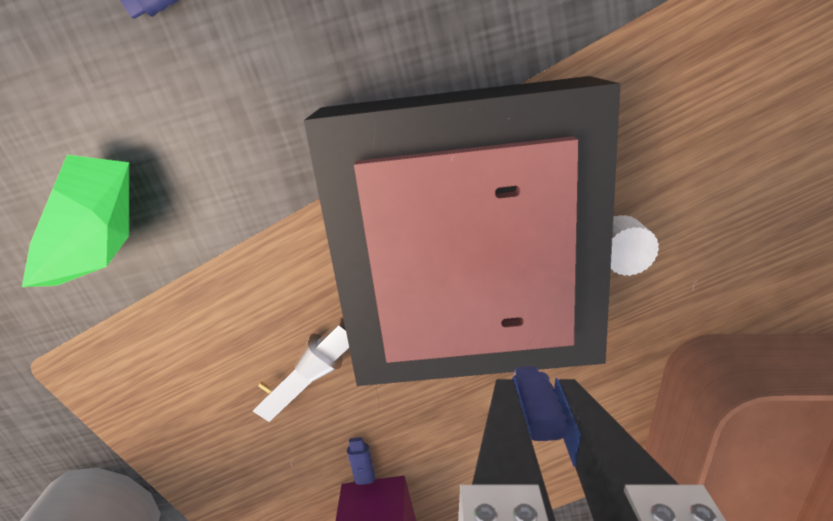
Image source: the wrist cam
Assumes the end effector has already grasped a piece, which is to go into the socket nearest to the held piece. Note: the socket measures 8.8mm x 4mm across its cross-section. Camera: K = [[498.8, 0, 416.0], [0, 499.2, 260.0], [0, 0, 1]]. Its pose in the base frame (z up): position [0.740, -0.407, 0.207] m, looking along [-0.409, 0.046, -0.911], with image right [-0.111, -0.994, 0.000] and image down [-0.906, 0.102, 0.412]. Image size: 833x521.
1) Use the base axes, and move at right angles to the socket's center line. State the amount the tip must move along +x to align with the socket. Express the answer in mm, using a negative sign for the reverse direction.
-2
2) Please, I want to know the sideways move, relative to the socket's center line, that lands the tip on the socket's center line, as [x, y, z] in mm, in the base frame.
[-2.1, -1.4, 0.0]
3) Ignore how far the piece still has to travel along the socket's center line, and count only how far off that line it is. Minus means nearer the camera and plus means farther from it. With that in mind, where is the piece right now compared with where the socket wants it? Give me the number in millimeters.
-2 mm
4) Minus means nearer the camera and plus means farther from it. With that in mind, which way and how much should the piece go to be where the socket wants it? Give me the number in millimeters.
+2 mm
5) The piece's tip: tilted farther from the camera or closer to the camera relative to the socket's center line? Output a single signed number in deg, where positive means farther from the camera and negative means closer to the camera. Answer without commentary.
+3
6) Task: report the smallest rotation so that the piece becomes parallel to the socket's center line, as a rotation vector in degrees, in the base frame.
[0, -3, 0]
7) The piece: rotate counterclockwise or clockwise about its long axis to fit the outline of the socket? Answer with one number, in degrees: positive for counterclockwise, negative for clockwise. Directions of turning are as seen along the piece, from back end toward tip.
+2
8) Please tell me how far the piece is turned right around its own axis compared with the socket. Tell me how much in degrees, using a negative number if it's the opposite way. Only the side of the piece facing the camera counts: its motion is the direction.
+2
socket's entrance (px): [512, 322]
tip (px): [525, 370]
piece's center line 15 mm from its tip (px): [536, 398]
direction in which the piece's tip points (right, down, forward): [0.00, -0.36, 0.93]
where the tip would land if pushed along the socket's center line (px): [508, 318]
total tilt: 3°
